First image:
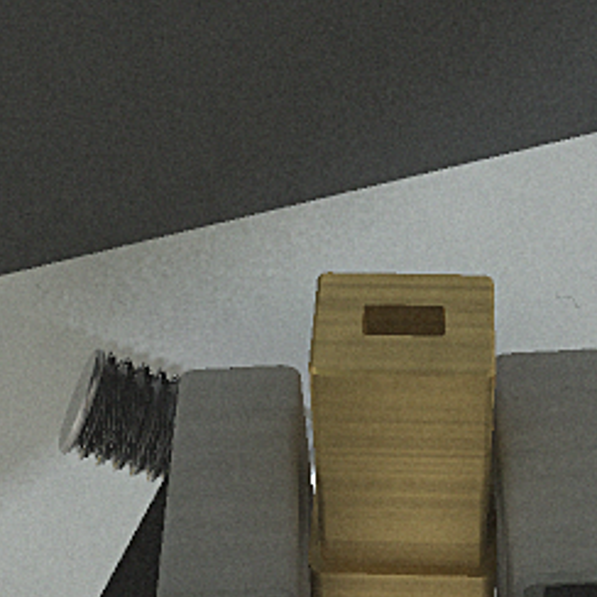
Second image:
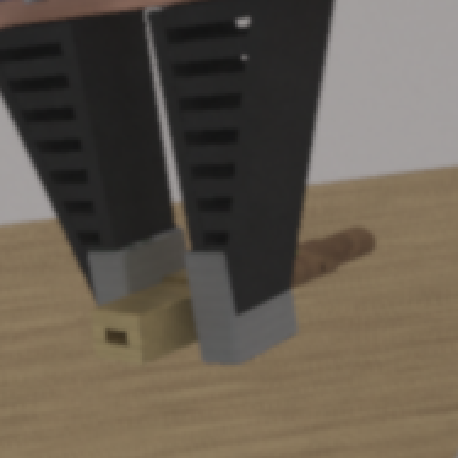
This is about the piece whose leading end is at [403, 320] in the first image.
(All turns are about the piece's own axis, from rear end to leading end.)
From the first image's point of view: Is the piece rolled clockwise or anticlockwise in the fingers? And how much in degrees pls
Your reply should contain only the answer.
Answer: Clockwise, 4°
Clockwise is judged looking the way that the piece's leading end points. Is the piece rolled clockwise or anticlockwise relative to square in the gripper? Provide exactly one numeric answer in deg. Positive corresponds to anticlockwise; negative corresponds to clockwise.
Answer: 4
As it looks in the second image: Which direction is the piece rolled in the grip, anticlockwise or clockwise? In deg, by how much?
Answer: Clockwise, 4°
